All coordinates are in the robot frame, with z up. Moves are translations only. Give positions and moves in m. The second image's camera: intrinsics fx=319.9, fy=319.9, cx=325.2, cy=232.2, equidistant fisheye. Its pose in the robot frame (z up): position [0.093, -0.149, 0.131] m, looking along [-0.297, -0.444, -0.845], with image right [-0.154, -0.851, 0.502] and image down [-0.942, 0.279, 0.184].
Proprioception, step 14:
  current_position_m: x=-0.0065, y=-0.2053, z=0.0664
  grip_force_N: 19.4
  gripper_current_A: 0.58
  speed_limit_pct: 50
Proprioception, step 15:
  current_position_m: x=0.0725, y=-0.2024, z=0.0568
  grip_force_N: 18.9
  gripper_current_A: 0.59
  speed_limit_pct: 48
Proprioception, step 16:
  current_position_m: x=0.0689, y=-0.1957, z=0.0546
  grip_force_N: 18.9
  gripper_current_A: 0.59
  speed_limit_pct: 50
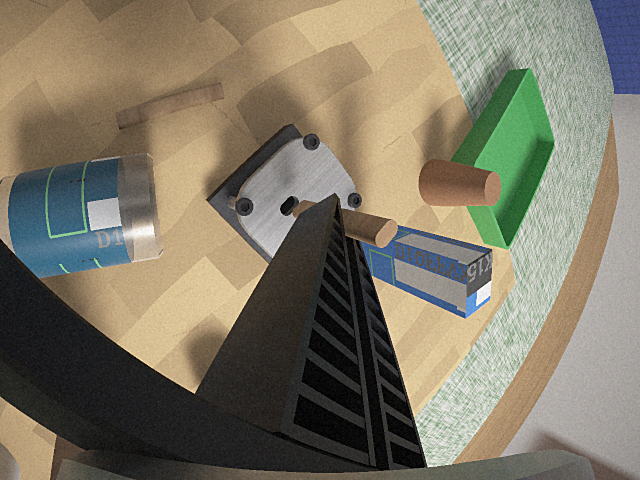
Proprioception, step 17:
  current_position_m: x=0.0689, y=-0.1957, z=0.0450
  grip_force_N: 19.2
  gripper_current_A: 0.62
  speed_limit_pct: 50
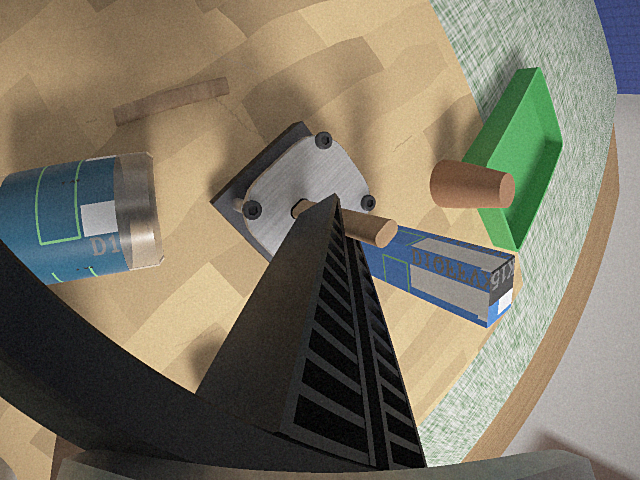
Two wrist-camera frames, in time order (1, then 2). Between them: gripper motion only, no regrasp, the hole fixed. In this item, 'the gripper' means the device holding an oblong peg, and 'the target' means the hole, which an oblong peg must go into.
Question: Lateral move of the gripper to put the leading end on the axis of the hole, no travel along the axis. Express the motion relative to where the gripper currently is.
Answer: x=0.0003, y=0.0002, z=0.0000

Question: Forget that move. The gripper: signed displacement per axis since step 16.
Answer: x=0.0000, y=0.0000, z=-0.0096
